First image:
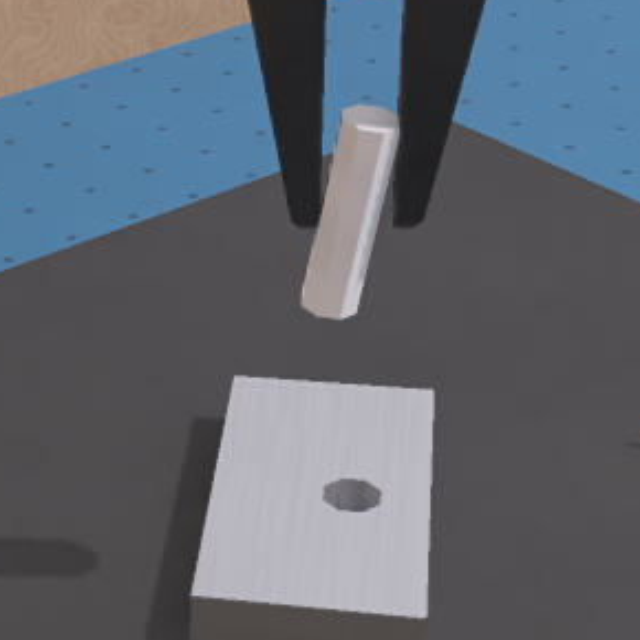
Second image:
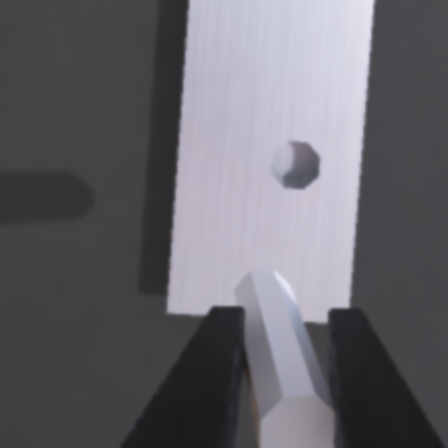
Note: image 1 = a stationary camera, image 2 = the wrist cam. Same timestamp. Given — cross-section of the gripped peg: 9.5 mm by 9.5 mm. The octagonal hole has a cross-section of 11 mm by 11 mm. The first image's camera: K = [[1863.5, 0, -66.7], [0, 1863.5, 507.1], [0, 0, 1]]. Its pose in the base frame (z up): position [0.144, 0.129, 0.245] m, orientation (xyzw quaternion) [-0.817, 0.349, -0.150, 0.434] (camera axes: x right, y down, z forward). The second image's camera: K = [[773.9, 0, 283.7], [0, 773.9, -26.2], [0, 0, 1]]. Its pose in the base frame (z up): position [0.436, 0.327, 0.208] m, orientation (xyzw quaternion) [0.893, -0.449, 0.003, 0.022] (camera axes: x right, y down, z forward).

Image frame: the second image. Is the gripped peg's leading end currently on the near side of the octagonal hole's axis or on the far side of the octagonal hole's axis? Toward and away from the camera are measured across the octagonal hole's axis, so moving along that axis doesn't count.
Far side
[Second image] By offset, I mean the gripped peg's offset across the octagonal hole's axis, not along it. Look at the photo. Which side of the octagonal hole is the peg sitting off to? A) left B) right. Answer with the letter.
A
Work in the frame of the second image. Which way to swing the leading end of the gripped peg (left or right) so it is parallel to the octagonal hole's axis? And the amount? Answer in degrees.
Right, 8 degrees
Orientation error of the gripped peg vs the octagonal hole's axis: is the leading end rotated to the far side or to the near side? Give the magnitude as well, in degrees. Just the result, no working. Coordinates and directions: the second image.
Near side, 1 degree
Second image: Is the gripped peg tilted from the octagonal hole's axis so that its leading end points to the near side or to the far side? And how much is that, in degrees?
Near side, 1 degree
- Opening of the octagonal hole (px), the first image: (352, 495)
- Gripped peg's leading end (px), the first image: (328, 304)
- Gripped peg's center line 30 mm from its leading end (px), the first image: (364, 149)
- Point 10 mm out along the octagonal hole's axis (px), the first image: (355, 452)
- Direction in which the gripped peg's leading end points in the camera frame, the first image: [-0.07, 0.79, 0.61]
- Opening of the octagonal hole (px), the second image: (295, 165)
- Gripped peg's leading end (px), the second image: (261, 298)
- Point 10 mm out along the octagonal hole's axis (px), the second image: (297, 178)
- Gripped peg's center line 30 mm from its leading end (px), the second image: (291, 406)
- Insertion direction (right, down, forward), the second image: [-0.03, -0.04, 1.00]
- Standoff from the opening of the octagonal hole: 47.1 mm
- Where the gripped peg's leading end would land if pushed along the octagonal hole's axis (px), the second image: (262, 204)
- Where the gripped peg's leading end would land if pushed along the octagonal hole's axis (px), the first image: (312, 520)
